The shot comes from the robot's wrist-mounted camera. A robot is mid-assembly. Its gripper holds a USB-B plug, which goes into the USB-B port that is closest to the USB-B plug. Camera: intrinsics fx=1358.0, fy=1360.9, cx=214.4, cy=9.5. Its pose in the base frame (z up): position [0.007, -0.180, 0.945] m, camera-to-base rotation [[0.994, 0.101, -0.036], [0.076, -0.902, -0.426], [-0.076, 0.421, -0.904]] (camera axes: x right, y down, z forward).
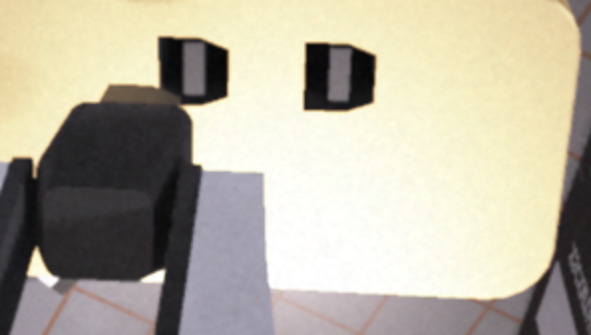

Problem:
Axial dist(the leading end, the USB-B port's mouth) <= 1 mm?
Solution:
No
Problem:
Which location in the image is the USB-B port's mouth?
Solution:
(193, 72)
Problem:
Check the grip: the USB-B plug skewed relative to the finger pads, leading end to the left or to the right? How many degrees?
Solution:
0°
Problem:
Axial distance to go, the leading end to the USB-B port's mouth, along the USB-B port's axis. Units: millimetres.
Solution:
11 mm
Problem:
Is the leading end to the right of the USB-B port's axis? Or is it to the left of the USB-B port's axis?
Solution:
Left
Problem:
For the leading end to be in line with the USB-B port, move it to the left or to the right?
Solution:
Right
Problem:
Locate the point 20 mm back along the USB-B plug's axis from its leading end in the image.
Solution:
(119, 181)
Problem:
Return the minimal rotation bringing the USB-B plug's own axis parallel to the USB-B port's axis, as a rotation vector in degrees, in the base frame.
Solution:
[15, 0, 0]
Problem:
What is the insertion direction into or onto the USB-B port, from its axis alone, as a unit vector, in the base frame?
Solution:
[0.00, 0.00, -1.00]
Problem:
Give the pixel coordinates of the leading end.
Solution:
(144, 121)
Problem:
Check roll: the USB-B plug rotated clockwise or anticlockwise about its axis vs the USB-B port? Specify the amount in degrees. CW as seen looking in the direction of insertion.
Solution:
0°
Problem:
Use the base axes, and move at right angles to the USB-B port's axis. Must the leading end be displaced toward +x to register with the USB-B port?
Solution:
Yes
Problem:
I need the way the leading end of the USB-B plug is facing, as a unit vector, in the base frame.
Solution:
[0.00, -0.25, -0.97]
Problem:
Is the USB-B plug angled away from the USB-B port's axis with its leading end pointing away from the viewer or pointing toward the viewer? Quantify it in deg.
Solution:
Away, 14°
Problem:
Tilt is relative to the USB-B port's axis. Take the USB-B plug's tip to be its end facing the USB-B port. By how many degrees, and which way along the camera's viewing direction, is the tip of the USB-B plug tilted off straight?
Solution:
14° away from the camera
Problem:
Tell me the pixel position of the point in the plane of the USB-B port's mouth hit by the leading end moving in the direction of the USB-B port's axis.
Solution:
(157, 70)
